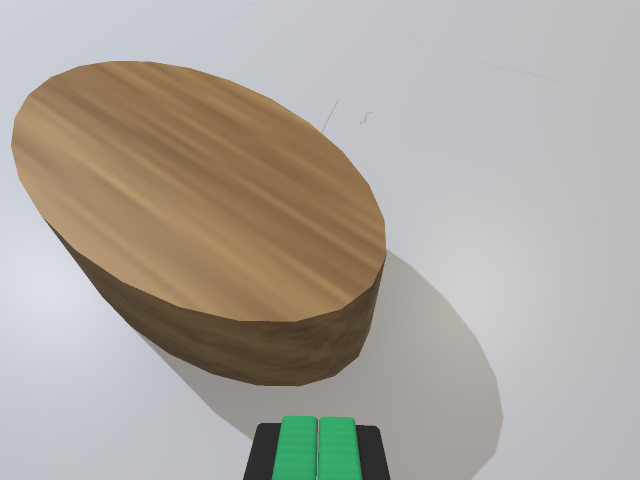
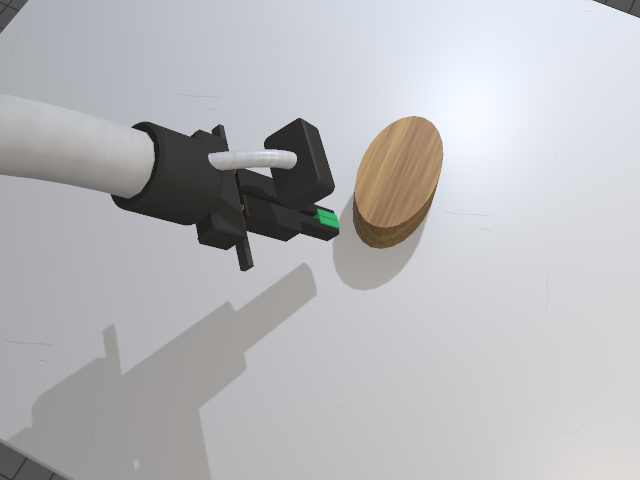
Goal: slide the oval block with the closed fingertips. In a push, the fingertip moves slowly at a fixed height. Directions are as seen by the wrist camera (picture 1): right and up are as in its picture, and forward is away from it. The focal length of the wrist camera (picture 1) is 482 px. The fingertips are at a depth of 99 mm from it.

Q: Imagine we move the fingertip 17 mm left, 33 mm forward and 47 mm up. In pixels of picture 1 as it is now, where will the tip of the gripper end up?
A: (256, 233)

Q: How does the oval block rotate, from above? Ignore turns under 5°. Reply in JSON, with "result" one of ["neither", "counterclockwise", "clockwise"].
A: {"result": "counterclockwise"}
